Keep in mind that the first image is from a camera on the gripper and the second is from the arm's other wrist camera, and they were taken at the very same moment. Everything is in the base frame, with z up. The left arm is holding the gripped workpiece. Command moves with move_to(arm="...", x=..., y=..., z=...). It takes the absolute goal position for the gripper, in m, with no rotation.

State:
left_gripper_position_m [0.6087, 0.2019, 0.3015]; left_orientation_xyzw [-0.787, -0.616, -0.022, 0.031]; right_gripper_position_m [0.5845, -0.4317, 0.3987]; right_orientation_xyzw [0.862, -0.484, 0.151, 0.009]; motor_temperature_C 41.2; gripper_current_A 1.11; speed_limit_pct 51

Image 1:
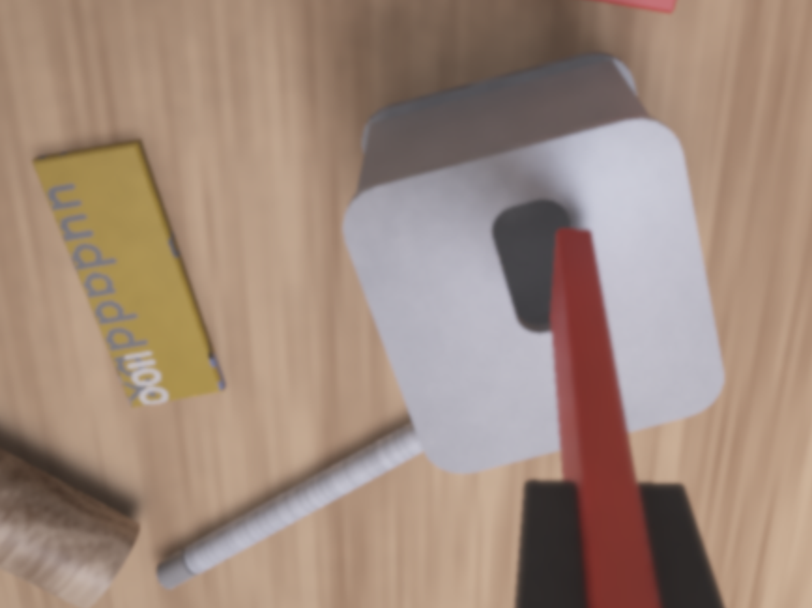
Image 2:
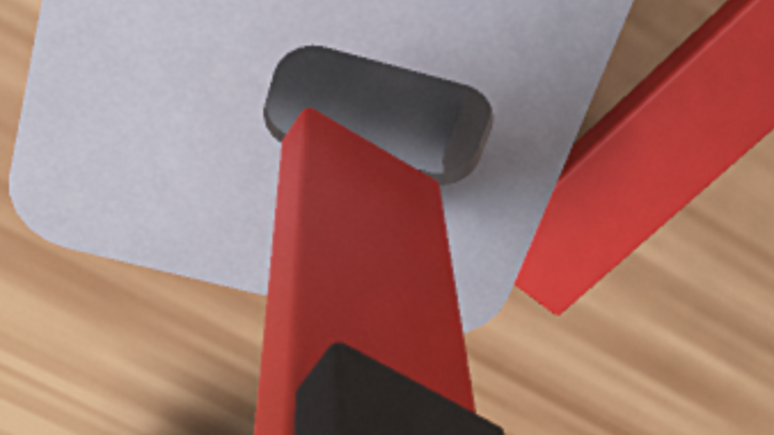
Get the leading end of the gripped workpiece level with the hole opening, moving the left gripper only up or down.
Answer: move_to(arm="left", x=0.6087, y=0.2019, z=0.2979)
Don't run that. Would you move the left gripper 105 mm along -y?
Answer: move_to(arm="left", x=0.6087, y=0.0969, z=0.3015)
